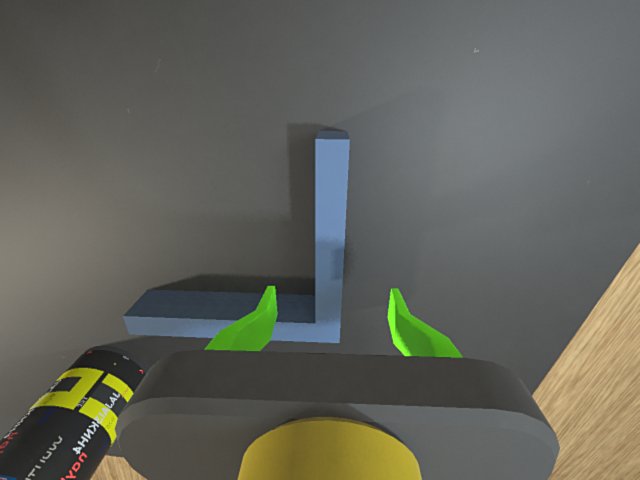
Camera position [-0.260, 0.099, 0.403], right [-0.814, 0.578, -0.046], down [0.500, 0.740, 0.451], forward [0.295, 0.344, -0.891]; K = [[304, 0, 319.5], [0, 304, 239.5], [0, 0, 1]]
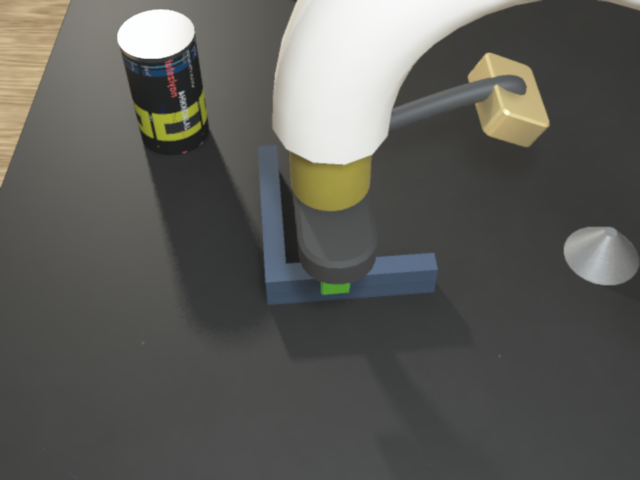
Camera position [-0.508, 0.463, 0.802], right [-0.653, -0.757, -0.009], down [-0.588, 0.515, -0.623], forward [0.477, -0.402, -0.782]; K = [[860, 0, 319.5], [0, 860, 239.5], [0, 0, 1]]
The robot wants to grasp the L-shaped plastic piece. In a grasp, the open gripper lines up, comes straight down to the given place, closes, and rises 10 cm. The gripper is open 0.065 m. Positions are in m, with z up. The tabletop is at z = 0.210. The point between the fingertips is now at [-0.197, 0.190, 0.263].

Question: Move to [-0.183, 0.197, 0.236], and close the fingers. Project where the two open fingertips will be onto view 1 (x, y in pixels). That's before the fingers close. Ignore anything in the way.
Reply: [274, 292] and [370, 294]

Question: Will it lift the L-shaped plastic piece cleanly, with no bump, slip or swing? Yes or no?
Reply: Yes

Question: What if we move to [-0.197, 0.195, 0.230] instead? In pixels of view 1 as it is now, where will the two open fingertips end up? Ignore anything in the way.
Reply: [289, 275] and [385, 277]

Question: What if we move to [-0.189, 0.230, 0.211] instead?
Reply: [312, 297] and [395, 299]

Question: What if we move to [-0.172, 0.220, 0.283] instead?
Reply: [269, 376] and [382, 380]
